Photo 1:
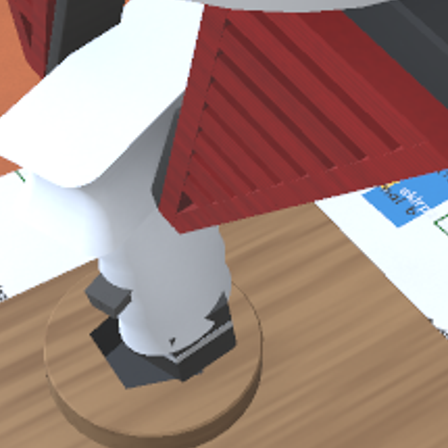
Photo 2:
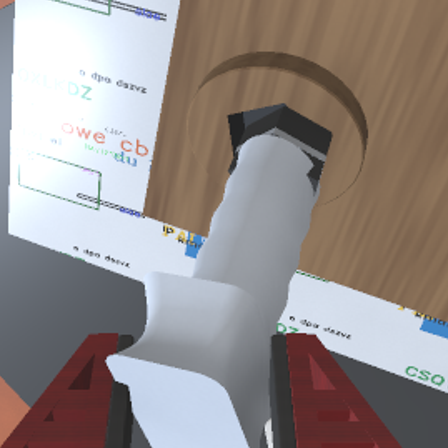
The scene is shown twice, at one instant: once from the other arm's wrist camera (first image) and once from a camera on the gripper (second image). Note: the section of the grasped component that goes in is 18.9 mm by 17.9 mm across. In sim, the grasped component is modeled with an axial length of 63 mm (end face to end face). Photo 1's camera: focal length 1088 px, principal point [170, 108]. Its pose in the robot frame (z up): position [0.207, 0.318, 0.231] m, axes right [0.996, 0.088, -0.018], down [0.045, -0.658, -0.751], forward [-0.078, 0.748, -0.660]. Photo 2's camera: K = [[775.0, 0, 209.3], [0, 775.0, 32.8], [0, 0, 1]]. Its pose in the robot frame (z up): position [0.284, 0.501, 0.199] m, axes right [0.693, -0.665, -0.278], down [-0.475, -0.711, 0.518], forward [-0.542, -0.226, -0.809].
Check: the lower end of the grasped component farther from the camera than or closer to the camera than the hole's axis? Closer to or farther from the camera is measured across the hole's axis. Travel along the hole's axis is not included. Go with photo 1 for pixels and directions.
closer
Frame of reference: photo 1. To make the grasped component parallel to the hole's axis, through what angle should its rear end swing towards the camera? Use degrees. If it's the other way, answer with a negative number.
-3
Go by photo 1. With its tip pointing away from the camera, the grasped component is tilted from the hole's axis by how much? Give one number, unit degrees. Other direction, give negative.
3
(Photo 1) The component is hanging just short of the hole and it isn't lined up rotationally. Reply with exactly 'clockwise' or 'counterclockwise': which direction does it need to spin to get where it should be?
clockwise
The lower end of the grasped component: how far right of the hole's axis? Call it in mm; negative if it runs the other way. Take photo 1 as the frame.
5.7
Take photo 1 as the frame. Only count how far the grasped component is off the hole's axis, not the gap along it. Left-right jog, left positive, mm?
5.7 mm
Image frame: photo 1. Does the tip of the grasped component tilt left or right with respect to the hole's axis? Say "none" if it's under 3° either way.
right
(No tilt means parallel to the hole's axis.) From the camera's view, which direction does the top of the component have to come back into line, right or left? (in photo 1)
Right
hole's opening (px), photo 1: [153, 338]
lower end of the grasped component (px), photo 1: [184, 336]
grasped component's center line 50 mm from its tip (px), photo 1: [133, 143]
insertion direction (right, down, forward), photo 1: [0.02, 0.75, 0.66]
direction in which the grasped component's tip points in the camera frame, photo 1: [0.16, 0.71, 0.69]
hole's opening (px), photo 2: [272, 143]
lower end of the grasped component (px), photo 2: [291, 137]
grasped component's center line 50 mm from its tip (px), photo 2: [215, 353]
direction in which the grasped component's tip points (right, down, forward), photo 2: [0.33, -0.62, 0.71]
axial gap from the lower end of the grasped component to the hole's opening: 1.5 mm
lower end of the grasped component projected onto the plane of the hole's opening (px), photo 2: [293, 133]
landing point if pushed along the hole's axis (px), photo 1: [184, 341]
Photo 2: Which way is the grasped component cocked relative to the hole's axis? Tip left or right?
right
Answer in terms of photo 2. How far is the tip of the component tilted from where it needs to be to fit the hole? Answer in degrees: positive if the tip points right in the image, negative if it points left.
+2°
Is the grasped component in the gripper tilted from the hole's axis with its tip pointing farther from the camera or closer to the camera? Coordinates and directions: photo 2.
closer
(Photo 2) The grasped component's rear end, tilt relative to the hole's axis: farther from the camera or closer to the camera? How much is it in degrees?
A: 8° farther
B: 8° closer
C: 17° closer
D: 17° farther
A
